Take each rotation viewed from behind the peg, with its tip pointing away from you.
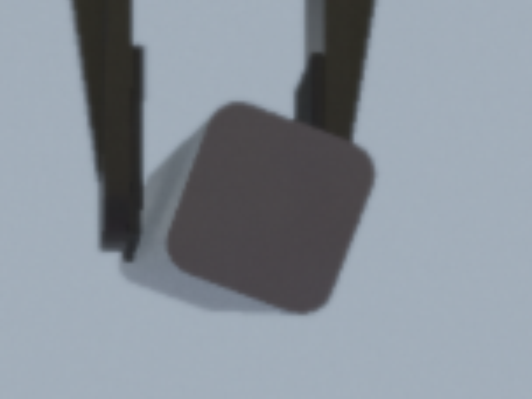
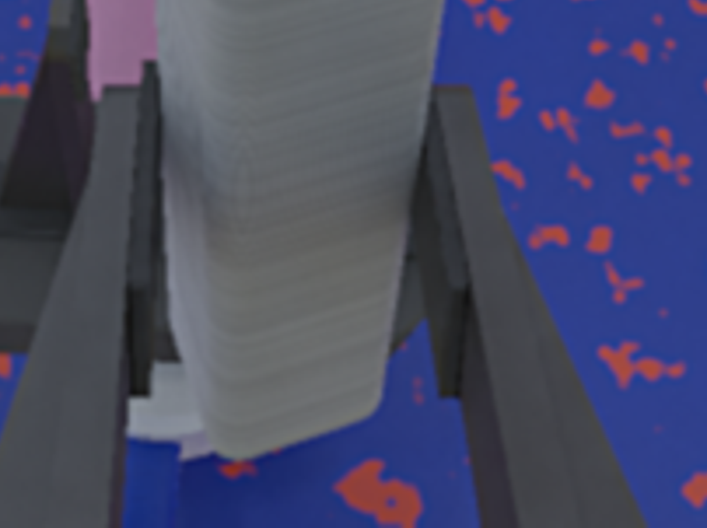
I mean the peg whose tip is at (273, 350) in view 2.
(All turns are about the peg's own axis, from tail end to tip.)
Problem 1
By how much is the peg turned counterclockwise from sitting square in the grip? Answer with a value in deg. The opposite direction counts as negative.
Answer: 18

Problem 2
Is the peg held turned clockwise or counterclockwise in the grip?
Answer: Counterclockwise
